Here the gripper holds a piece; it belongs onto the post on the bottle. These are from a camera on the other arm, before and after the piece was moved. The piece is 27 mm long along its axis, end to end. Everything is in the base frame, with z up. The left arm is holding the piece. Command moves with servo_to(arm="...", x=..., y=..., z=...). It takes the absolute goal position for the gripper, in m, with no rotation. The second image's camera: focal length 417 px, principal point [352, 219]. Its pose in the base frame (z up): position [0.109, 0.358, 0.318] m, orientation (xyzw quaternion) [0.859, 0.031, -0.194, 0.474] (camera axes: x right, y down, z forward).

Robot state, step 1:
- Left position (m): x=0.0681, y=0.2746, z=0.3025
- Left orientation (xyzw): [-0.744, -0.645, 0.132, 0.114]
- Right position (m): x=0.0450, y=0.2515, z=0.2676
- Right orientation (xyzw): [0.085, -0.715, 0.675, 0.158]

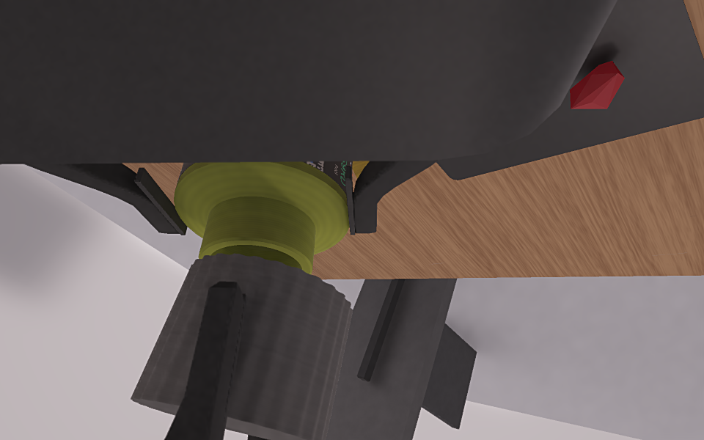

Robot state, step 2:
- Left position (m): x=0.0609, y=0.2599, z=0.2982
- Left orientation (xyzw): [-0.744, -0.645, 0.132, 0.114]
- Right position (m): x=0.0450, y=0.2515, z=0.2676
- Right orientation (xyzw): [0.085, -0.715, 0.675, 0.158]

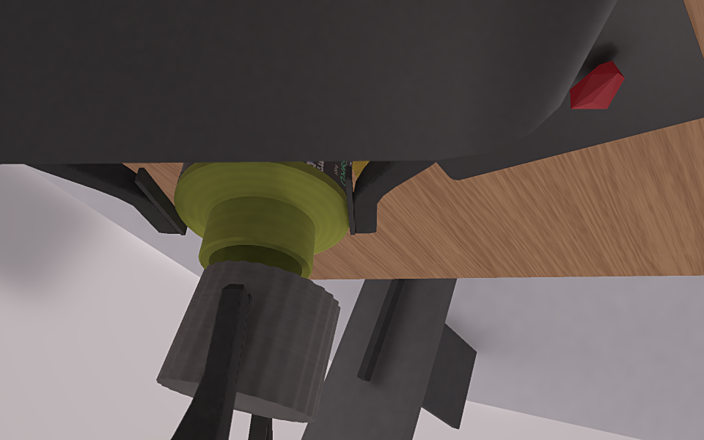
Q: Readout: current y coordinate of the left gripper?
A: 0.2599 m
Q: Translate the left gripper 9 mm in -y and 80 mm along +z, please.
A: servo_to(arm="left", x=0.0609, y=0.2509, z=0.3782)
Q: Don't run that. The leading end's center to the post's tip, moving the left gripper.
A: servo_to(arm="left", x=0.0514, y=0.2573, z=0.2917)
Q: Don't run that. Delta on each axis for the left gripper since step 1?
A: x=-0.0072, y=-0.0147, z=-0.0043
